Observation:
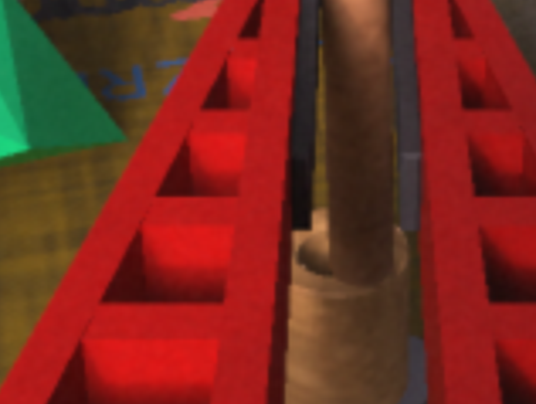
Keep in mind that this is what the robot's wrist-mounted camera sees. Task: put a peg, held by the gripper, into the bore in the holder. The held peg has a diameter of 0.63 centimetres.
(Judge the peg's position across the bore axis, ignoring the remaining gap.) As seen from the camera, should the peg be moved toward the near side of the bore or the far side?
far
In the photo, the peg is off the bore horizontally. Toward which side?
The right side
